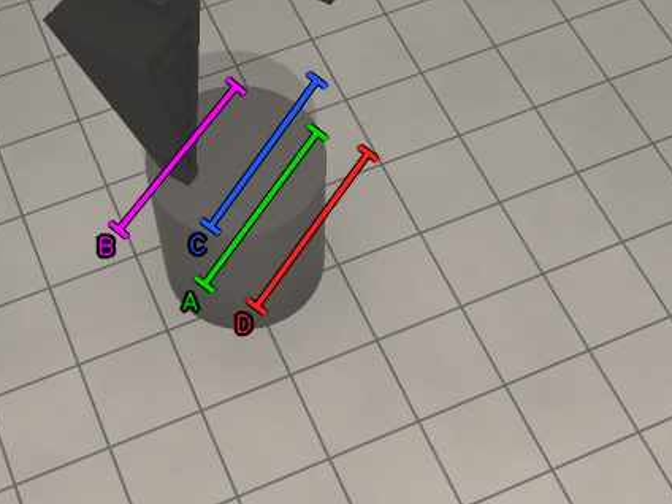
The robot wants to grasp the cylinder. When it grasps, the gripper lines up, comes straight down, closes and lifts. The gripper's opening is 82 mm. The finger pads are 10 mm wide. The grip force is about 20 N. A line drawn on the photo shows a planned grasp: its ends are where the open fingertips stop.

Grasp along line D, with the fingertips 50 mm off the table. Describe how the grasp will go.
It slips out as the fingers close.
